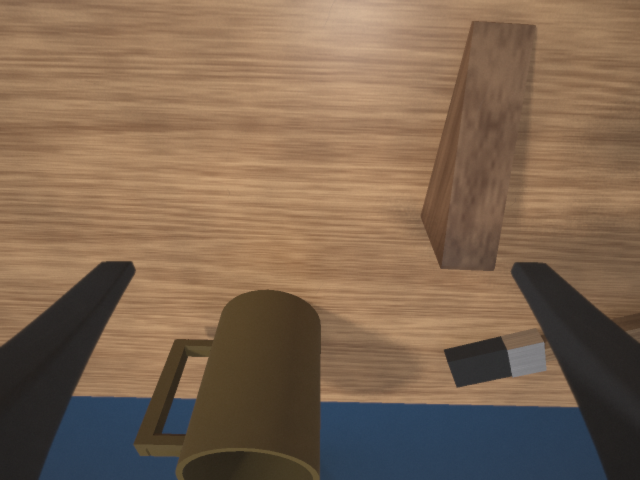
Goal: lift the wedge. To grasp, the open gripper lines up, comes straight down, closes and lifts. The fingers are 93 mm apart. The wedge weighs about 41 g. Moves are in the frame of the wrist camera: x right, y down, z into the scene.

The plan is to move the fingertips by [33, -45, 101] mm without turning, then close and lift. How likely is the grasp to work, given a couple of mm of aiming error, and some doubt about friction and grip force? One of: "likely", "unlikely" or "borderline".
unlikely
